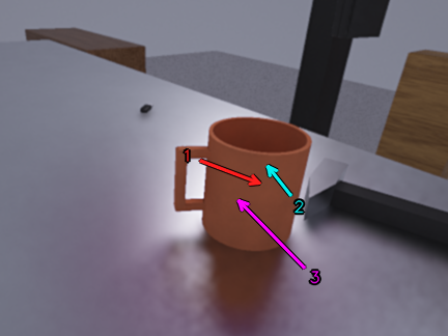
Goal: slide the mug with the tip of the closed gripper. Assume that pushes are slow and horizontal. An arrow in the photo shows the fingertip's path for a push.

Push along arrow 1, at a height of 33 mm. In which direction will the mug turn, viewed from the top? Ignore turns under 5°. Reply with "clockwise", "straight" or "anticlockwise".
clockwise

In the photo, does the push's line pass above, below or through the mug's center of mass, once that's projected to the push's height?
Above it

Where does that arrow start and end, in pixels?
From (200, 160) to (259, 182)
